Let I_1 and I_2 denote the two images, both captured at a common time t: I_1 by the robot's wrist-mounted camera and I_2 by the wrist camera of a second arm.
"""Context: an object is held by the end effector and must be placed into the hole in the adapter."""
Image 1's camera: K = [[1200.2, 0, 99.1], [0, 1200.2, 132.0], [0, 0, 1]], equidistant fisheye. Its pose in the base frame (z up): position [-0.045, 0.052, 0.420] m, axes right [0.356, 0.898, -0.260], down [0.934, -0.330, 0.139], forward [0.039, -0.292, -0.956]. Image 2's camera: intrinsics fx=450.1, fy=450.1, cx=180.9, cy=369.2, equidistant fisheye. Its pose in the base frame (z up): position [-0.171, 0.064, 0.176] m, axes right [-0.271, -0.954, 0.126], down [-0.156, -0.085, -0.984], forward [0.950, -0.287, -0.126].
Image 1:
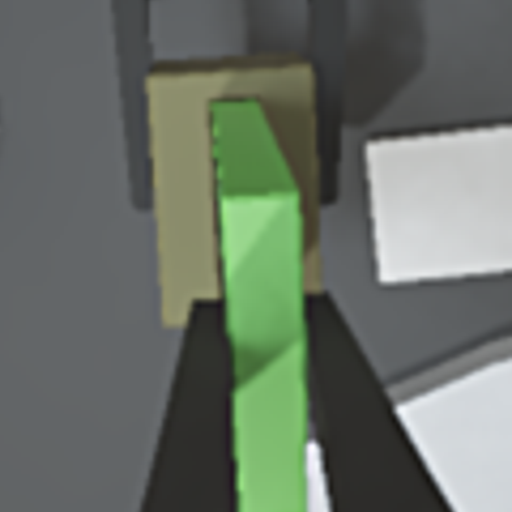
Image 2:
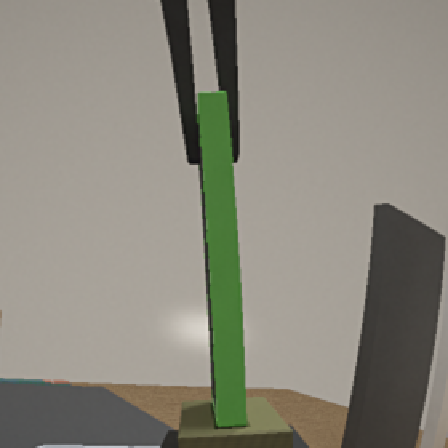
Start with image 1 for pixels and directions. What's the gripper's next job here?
It's lined up and straight, so guide it straight in.
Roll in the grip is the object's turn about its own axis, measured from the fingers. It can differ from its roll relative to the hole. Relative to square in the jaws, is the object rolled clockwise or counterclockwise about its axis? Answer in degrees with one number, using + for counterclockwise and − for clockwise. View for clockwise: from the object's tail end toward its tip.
0
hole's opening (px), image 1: x=239, y=203
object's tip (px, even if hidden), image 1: x=239, y=203
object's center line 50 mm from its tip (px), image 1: x=248, y=250
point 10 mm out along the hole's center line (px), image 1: x=241, y=211
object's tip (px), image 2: x=227, y=412
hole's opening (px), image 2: x=227, y=412
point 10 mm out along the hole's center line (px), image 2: x=226, y=388
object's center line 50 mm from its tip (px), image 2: x=221, y=288
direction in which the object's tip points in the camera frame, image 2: [0.06, 0.99, 0.12]
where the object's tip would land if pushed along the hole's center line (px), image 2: x=227, y=412
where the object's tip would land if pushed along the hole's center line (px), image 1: x=239, y=203
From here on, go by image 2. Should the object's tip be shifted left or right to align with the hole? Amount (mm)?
0.0 mm
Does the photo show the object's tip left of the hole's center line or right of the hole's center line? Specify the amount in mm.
0.0 mm
